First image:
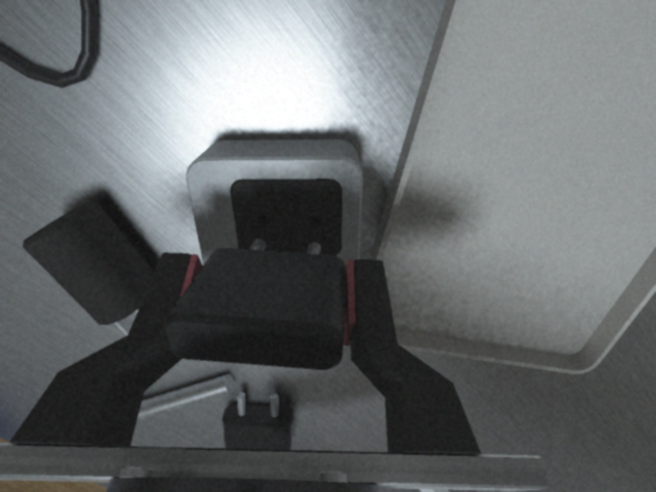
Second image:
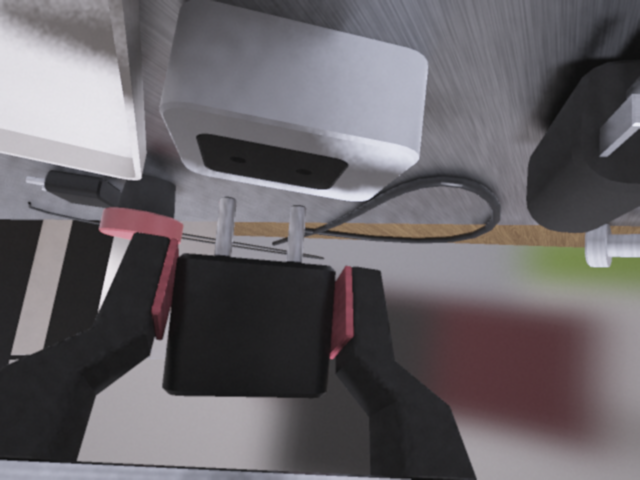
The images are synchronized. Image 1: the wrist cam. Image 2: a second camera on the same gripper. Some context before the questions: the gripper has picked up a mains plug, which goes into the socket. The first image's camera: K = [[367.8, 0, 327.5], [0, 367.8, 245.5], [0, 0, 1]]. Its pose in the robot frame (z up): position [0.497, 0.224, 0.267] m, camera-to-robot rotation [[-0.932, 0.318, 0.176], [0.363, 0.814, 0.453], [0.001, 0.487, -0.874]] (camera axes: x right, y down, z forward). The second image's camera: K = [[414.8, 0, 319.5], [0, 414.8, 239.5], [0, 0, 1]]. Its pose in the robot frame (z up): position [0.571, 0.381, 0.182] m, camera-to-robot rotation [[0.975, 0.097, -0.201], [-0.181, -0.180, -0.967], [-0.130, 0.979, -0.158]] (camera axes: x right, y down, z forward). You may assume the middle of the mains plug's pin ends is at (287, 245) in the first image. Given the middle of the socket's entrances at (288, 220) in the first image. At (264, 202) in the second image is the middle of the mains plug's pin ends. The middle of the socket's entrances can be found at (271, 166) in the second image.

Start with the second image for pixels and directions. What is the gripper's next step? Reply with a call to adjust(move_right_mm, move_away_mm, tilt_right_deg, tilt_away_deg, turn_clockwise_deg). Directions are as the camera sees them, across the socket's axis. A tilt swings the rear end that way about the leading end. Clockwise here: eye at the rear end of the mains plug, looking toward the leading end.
adjust(0.4, 4.1, -4, -2, -3)
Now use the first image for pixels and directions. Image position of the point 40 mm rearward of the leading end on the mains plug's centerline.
(261, 319)
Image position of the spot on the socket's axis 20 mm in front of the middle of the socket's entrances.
(282, 247)
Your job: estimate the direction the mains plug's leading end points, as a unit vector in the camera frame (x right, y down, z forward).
[0.06, -0.46, 0.89]
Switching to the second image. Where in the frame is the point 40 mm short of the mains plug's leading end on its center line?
(250, 352)
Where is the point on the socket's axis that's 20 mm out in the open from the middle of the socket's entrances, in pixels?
(260, 234)
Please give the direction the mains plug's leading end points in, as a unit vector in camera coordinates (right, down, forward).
[0.07, -0.99, 0.12]
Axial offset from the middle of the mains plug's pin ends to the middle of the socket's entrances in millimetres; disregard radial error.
11.7 mm
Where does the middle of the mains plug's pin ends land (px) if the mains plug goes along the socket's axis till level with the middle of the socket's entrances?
(270, 161)
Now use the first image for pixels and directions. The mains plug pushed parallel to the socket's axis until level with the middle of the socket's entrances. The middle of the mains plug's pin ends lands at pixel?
(290, 230)
